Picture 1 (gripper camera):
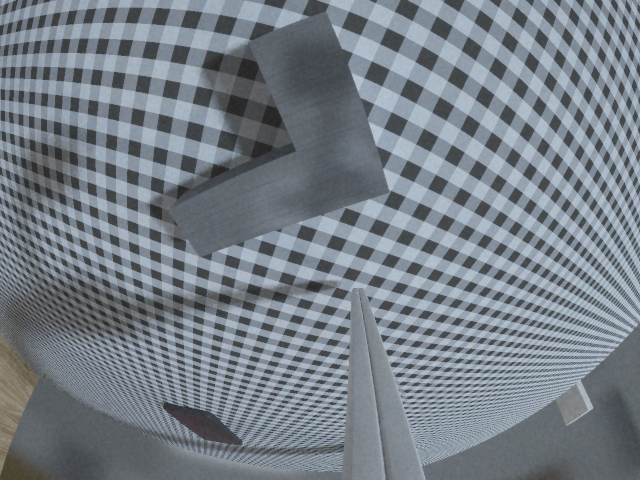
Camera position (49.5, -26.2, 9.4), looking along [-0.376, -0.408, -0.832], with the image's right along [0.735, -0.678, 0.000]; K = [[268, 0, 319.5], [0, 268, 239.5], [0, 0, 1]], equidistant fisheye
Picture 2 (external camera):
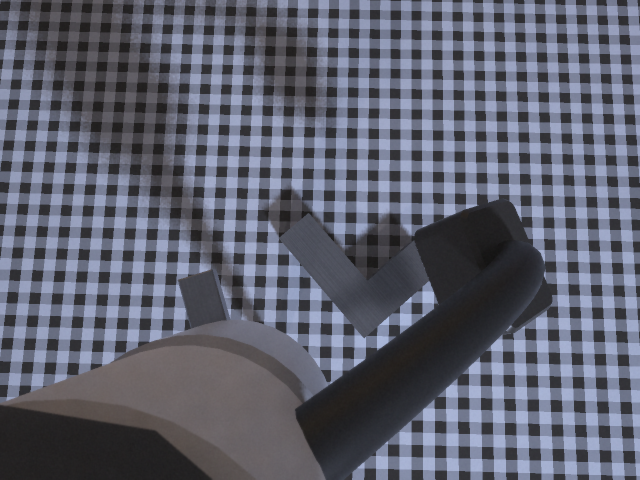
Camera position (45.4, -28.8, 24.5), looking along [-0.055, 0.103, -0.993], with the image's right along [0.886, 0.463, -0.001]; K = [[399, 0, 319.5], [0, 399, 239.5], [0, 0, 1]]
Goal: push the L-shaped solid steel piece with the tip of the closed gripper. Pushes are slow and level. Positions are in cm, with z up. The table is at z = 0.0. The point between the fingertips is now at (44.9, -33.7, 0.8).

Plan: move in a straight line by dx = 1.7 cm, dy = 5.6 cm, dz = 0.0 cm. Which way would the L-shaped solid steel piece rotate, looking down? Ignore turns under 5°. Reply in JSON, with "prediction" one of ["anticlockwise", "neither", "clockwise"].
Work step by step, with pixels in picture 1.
The push goes from (357, 291) to (294, 179).
In picture 1, it goes mostly up.
The center of mass is at (283, 156).
The push's line passes through the center of mass.
Pushing up, through the center of mass, slides it with almost no turn.
Answer: {"prediction": "neither"}

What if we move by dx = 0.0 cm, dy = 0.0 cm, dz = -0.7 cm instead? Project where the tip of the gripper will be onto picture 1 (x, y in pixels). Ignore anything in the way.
(356, 281)

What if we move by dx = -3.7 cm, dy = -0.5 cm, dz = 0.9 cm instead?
(307, 343)

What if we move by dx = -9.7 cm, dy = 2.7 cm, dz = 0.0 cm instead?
(201, 340)
